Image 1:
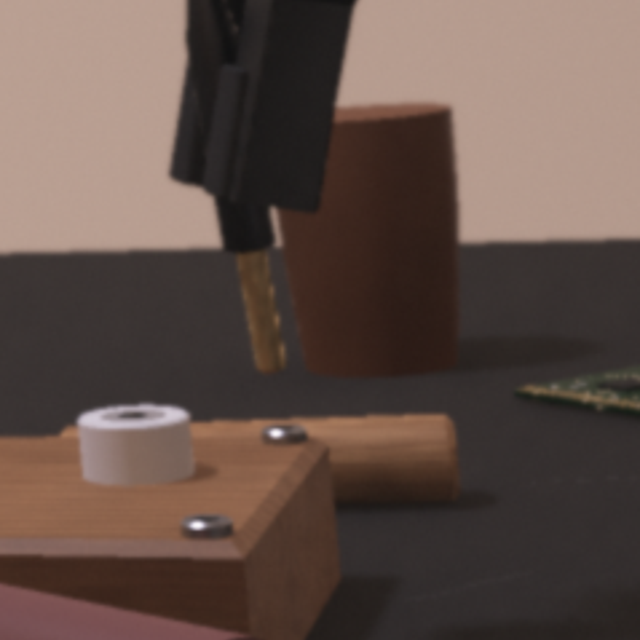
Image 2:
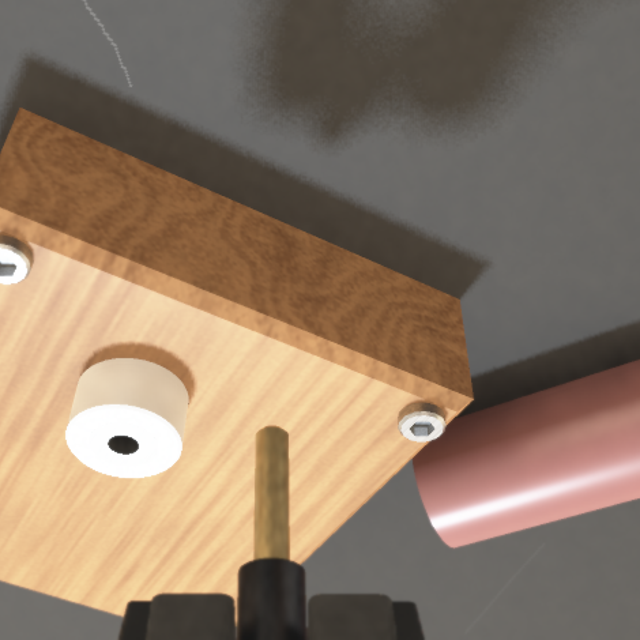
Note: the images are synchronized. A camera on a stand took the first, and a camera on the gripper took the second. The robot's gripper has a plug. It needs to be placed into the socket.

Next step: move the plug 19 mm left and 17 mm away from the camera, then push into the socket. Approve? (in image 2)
No. Swing the plug's tail end 3° left and 5° towards the camera, pivoting on its tip. Then make that move, and push it straight in.
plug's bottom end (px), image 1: (272, 370)
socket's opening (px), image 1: (133, 415)
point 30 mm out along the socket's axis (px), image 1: (114, 215)
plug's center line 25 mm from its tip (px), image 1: (240, 197)
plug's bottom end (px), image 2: (272, 431)
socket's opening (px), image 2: (123, 444)
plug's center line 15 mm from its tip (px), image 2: (271, 547)
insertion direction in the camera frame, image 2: [0.04, -0.67, 0.74]
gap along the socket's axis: 9 mm
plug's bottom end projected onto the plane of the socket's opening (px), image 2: (275, 378)
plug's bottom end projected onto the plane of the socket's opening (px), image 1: (277, 430)
